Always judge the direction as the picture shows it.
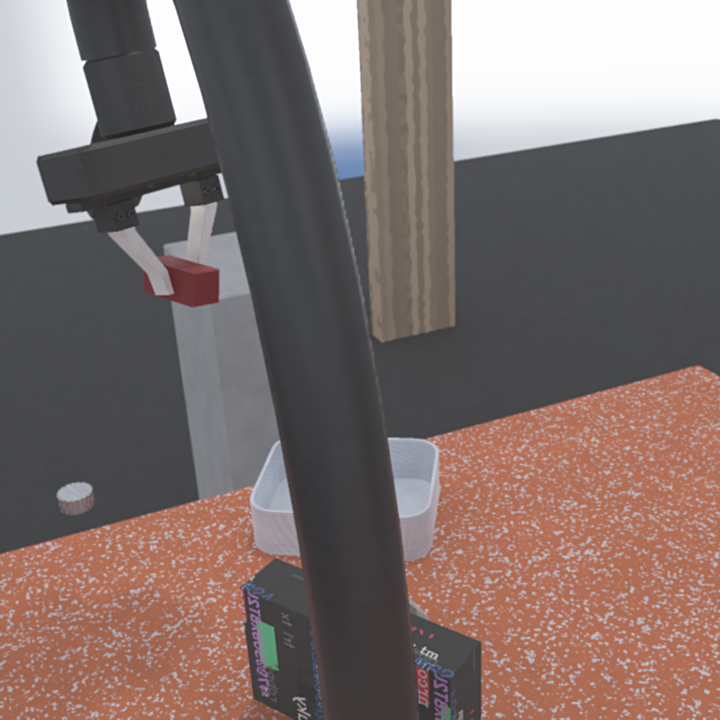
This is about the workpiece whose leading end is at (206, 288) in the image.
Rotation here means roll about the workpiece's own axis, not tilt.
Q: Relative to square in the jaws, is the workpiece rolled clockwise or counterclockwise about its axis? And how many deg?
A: Clockwise, 9.9 degrees
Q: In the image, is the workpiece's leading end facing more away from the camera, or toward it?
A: Toward
